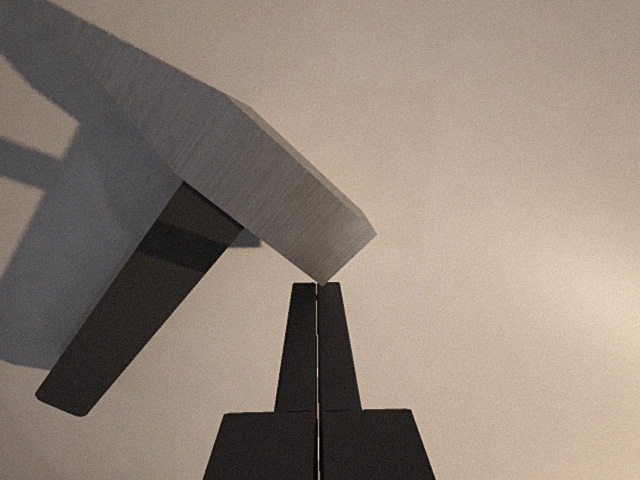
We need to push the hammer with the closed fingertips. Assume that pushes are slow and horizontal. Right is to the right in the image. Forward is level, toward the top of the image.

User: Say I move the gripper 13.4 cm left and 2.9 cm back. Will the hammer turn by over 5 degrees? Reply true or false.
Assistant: true

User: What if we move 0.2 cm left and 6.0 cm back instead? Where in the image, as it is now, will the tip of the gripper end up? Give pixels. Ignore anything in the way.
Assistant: [313, 377]

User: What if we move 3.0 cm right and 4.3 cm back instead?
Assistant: [371, 353]
